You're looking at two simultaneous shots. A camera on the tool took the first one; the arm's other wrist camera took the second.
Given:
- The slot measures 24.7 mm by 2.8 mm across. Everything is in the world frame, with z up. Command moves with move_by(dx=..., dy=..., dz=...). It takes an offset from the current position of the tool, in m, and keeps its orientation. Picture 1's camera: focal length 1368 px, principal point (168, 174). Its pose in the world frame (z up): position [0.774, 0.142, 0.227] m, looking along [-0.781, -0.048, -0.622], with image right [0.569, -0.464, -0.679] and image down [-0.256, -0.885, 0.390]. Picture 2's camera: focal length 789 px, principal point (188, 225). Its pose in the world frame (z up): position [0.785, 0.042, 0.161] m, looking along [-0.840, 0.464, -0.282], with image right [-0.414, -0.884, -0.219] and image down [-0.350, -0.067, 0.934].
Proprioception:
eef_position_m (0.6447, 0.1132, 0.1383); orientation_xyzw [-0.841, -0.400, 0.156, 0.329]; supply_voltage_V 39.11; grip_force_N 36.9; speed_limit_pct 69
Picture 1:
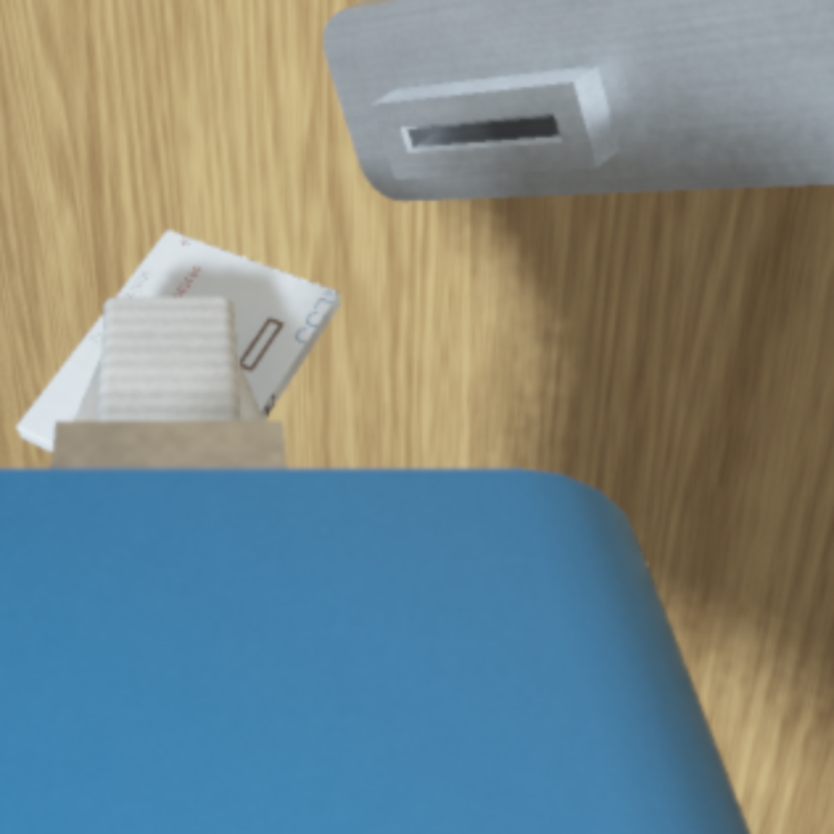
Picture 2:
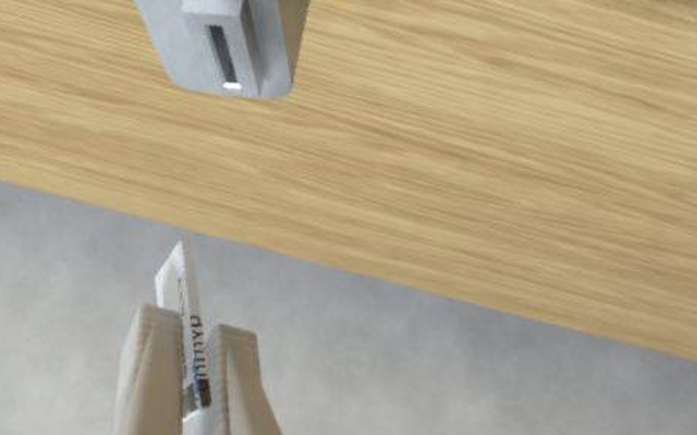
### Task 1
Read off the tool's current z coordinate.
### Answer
0.1383
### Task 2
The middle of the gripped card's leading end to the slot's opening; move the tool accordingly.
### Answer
move_by(dx=0.0021, dy=-0.0021, dz=-0.0457)
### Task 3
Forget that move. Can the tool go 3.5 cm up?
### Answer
move_by(dx=0.0000, dy=0.0000, dz=0.0350)
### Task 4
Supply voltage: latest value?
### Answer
39.11 V
